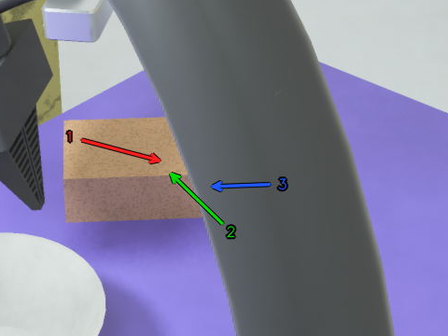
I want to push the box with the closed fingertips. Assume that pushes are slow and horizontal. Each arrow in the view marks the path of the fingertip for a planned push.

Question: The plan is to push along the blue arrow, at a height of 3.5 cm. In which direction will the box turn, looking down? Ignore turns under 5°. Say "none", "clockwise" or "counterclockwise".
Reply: clockwise
